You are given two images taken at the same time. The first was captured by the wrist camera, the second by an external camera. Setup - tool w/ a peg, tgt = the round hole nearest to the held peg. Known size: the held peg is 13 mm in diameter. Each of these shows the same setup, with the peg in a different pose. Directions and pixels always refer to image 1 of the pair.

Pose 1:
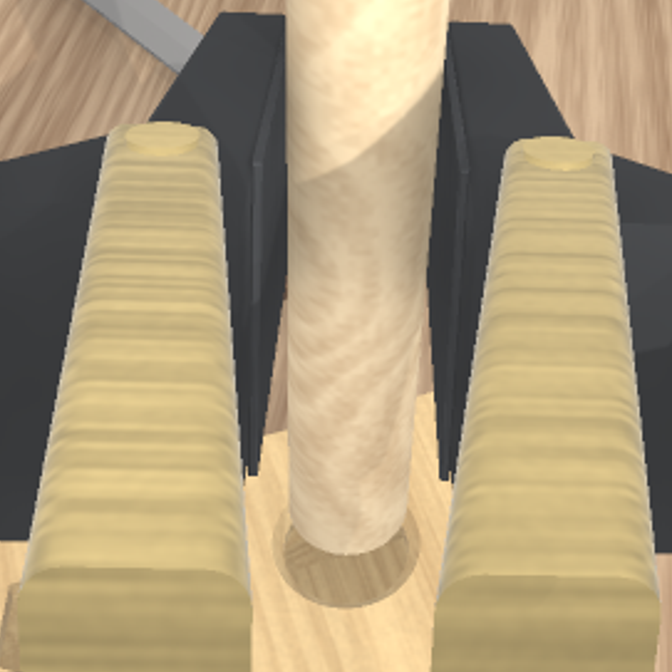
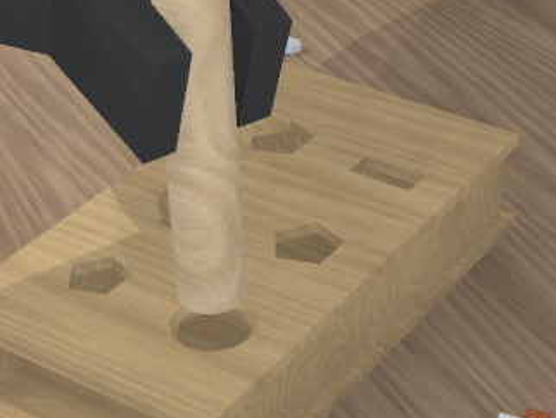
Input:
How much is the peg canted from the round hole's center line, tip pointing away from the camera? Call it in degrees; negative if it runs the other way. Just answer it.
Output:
0
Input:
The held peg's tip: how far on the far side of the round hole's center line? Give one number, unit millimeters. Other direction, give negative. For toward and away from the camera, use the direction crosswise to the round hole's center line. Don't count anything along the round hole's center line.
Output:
0.0
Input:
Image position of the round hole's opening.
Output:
[346, 541]
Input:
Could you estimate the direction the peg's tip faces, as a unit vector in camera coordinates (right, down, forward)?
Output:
[-0.07, 0.78, 0.62]

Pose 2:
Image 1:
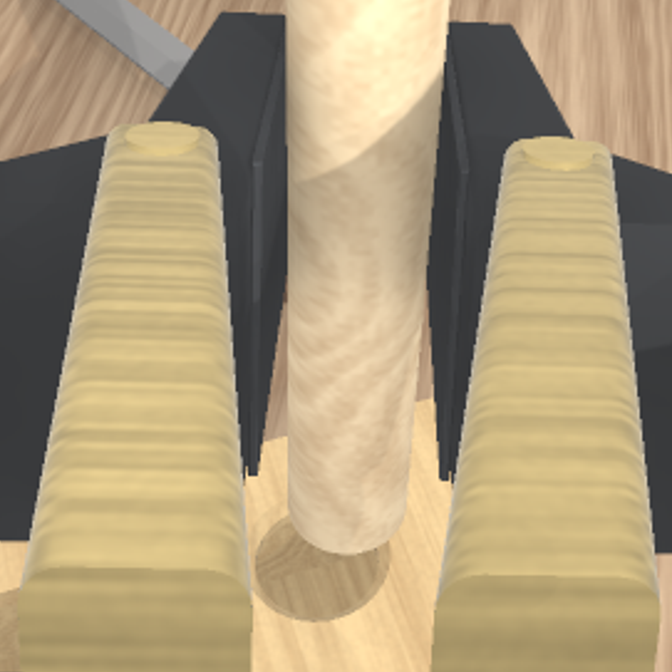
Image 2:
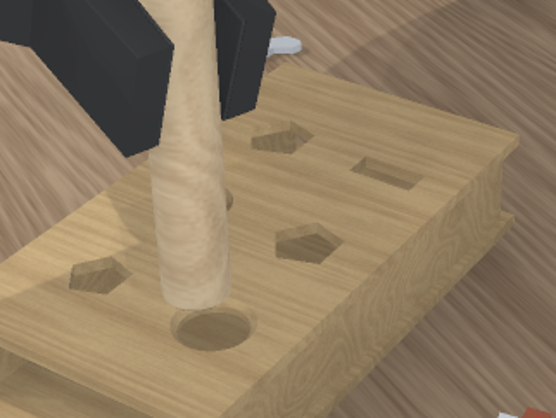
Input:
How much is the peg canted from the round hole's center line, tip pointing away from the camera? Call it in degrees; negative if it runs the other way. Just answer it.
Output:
0
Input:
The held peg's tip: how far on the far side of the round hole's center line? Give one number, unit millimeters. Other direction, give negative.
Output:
0.1
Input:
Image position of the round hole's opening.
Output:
[317, 554]
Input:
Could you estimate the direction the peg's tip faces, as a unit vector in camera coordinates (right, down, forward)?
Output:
[-0.07, 0.78, 0.62]

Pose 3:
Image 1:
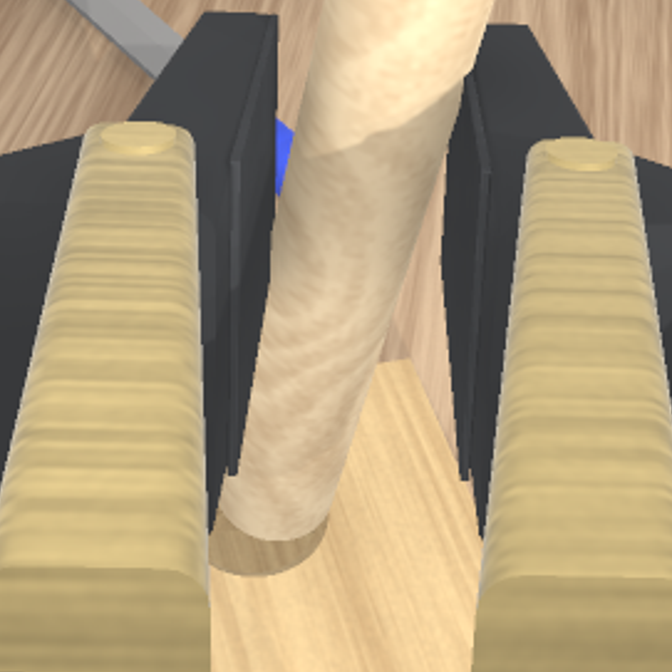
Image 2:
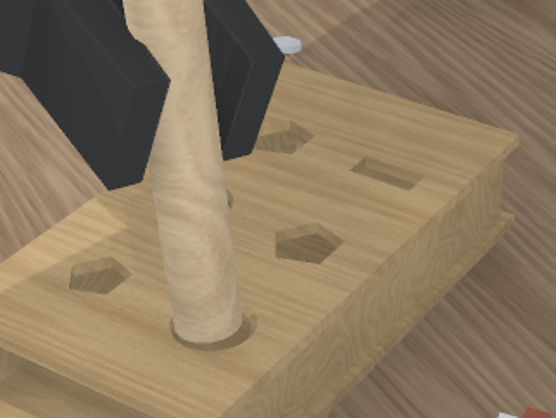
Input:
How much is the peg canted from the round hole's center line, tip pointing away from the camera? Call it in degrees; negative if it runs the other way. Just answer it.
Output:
2
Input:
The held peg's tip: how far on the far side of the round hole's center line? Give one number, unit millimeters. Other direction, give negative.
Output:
1.6
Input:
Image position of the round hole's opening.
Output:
[253, 509]
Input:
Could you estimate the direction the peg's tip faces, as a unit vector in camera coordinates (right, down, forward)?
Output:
[-0.23, 0.75, 0.62]
